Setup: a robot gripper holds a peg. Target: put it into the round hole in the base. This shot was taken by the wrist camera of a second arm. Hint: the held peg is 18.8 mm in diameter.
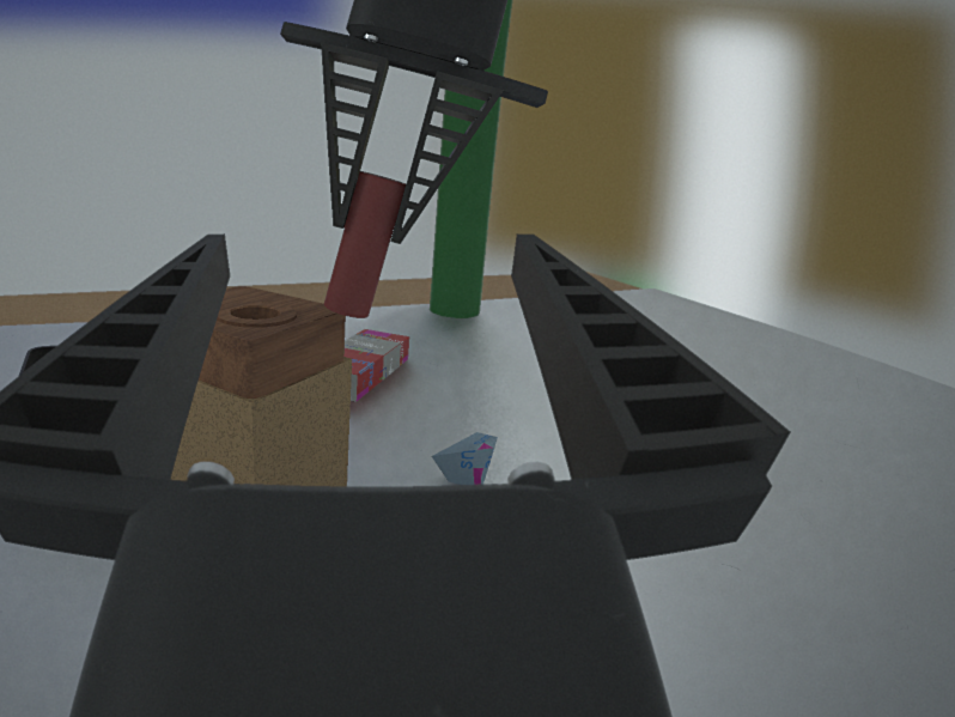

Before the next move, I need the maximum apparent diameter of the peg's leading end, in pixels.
47 px
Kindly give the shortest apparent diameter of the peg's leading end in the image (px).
12 px
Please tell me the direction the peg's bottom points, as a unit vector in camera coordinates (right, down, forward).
[-0.27, 0.94, 0.21]
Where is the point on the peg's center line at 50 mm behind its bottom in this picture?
(380, 189)
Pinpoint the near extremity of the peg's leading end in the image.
(347, 316)
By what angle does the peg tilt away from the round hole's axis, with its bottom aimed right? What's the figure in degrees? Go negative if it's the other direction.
-13
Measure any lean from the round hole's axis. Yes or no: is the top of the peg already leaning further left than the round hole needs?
no
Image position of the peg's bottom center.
(346, 309)
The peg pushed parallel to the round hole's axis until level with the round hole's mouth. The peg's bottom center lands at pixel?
(346, 314)
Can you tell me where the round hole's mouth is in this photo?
(255, 312)
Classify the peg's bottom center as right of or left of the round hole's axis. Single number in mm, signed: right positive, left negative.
36.7
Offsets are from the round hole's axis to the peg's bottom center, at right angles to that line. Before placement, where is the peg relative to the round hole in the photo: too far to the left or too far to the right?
It's too far to the right.
